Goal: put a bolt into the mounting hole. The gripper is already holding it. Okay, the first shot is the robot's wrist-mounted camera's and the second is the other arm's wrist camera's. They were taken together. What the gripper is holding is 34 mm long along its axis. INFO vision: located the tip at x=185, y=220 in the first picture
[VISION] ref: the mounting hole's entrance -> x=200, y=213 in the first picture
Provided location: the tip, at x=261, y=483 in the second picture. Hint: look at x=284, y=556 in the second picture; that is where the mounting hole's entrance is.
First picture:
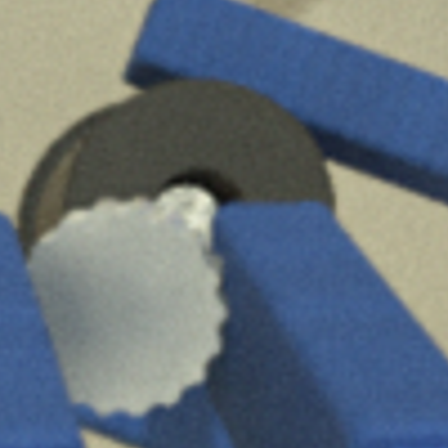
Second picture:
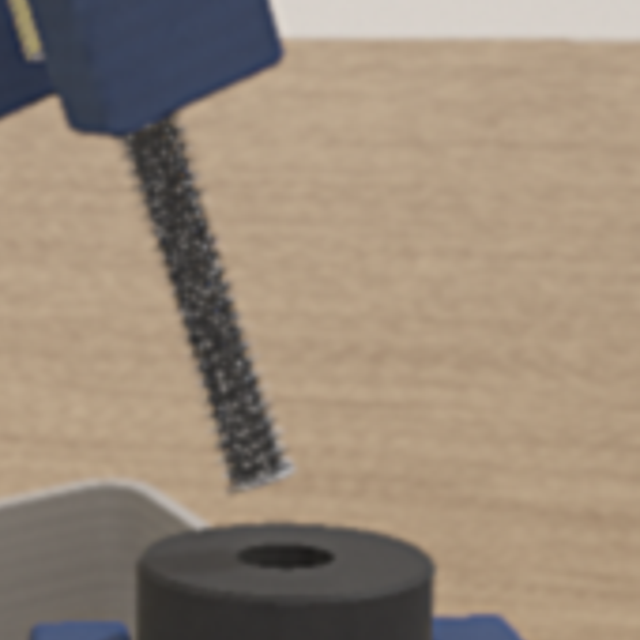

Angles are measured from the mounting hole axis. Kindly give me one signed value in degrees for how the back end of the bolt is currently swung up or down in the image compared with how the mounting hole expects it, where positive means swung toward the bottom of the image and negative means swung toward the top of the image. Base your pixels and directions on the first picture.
+13°
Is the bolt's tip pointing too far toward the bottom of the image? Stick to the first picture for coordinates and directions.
No
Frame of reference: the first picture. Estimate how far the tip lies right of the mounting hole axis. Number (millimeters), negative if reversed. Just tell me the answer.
-1.7
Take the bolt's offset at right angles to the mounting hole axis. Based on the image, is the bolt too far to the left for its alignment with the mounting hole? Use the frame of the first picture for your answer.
Yes
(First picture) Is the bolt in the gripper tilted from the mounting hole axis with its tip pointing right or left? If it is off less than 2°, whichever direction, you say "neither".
right
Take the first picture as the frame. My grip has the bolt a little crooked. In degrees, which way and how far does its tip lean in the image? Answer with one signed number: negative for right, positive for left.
-15°
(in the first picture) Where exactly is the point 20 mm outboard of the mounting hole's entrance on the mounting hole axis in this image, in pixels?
x=249, y=187
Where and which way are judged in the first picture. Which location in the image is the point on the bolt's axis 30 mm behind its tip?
x=127, y=298
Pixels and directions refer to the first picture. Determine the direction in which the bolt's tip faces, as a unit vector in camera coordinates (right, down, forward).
[0.27, -0.19, 0.95]
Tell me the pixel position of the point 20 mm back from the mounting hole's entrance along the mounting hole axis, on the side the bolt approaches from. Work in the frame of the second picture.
x=292, y=245
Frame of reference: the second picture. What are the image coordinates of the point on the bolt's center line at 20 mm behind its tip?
x=167, y=185
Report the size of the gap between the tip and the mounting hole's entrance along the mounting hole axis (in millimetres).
4.6 mm
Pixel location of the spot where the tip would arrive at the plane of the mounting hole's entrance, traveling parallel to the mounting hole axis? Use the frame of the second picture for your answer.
x=259, y=551
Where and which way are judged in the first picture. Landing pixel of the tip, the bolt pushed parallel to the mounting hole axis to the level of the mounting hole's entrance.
x=175, y=225
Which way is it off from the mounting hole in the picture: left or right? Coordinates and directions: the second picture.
Left
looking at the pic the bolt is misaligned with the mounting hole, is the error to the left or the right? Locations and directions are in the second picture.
to the left
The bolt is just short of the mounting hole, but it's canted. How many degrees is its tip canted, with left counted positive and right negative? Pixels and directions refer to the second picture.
-19°
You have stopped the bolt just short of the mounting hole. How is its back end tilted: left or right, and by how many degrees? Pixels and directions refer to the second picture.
Left, 19°
